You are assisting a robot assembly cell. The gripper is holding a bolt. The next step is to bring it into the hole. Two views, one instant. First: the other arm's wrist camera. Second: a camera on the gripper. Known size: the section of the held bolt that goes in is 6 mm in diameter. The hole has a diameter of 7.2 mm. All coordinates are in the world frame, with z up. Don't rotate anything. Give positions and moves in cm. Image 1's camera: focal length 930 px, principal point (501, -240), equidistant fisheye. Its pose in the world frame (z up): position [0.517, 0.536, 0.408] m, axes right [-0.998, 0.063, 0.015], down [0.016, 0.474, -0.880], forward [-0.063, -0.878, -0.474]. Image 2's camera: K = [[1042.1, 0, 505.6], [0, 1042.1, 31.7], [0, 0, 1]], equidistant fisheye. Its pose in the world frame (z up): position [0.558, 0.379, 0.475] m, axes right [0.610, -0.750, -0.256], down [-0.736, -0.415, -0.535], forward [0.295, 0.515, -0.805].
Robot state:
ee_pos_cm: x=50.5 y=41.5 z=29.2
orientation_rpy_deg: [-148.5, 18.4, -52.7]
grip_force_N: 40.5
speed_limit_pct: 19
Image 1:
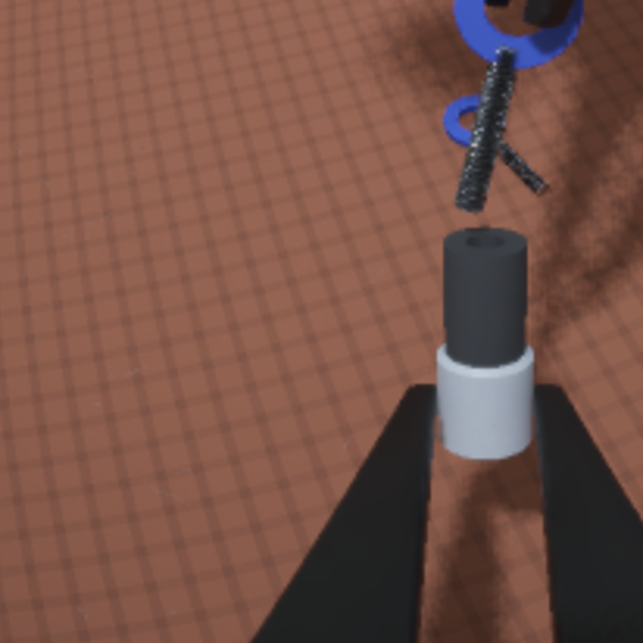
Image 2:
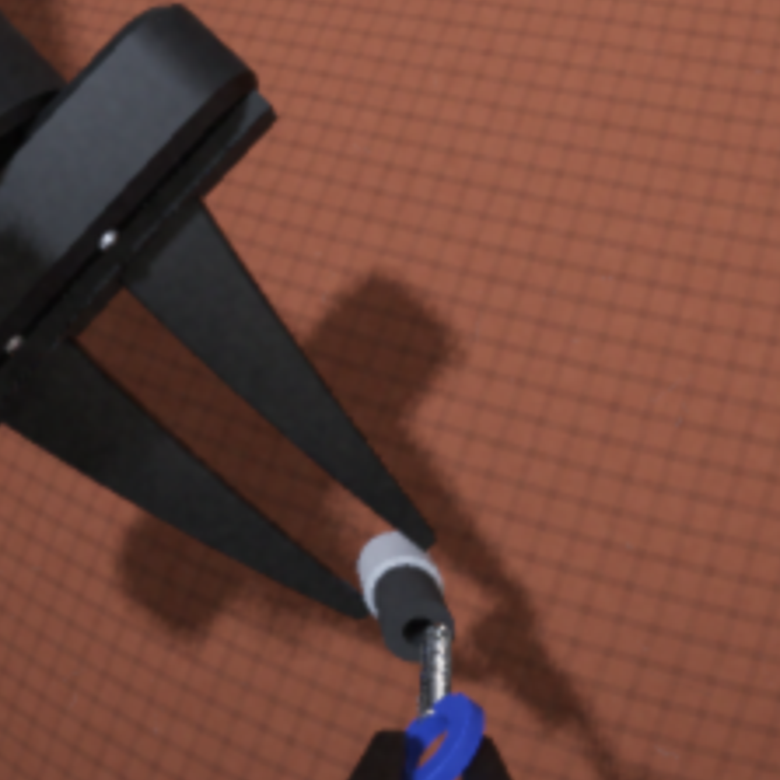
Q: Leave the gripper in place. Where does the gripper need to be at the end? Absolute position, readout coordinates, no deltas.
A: x=50.5 y=41.5 z=29.2
